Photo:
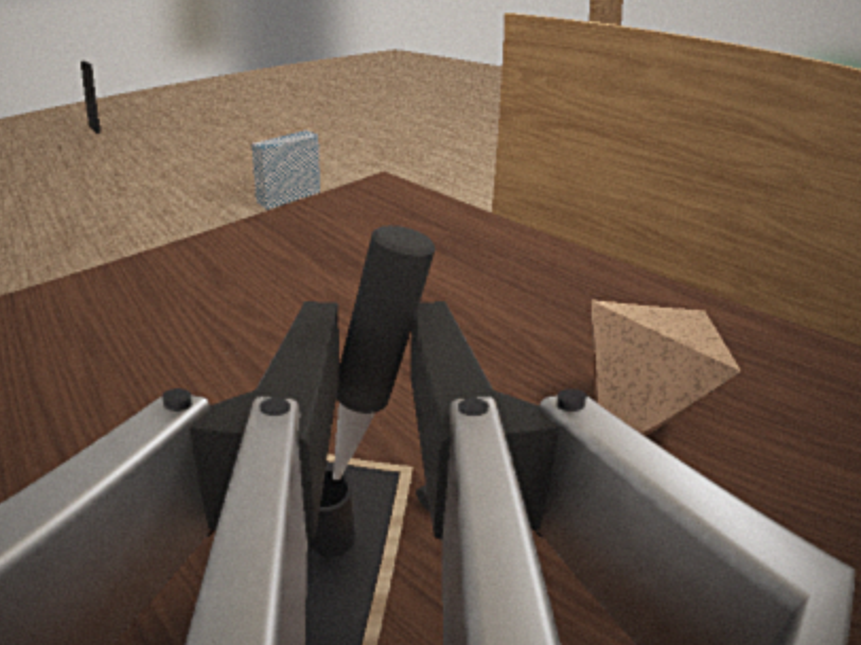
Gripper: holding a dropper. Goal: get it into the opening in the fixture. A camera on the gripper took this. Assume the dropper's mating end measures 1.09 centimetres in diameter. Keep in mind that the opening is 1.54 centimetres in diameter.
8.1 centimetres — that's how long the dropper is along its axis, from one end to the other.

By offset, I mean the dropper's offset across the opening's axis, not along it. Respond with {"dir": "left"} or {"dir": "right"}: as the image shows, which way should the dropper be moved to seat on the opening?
{"dir": "left"}
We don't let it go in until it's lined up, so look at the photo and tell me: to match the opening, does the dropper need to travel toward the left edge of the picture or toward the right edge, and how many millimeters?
Toward the left edge, 4.2 mm
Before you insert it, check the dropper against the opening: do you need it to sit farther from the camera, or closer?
Farther
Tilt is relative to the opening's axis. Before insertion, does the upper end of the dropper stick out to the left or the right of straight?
right
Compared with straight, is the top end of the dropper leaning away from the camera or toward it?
Away
